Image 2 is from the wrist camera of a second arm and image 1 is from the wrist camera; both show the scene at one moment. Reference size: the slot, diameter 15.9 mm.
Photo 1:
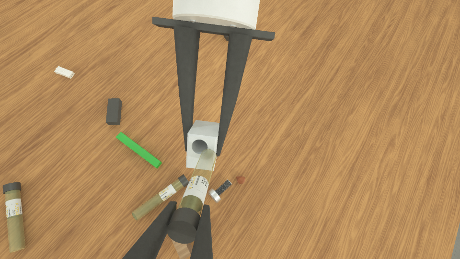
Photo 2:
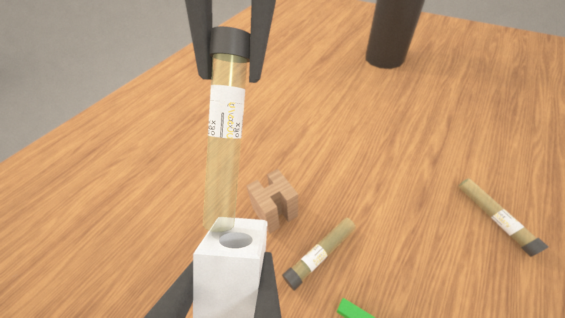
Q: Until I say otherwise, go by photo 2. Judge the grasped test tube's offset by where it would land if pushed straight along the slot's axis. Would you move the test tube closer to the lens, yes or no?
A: Yes

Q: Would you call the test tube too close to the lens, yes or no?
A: No

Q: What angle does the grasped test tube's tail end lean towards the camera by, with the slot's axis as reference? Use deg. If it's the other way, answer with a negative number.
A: -1

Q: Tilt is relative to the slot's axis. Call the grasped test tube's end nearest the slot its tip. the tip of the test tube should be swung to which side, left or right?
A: right

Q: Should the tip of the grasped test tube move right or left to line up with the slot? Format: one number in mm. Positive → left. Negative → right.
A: -8

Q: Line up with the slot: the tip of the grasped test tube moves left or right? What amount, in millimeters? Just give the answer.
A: Right, 8 mm

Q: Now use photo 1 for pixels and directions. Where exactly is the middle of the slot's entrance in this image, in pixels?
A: (199, 146)

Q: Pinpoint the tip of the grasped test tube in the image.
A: (208, 155)

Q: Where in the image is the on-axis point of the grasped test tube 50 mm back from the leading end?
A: (197, 187)

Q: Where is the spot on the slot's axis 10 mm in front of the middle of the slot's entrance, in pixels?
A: (197, 151)

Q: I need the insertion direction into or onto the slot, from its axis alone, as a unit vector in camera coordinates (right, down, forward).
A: [0.04, -0.36, 0.93]

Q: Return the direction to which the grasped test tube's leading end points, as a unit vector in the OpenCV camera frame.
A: [0.08, -0.38, 0.92]

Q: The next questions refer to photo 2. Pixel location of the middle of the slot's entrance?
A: (236, 239)

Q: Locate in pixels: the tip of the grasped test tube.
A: (218, 226)

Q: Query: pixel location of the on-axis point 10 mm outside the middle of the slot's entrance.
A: (236, 220)

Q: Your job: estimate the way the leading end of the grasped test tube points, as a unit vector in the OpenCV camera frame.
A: [-0.10, 0.98, 0.15]

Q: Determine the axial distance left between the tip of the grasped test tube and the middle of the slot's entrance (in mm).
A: 3 mm

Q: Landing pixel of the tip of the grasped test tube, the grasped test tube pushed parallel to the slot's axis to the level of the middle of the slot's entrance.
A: (218, 232)

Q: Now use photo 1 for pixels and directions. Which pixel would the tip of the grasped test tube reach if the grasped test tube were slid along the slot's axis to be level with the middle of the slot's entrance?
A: (209, 154)
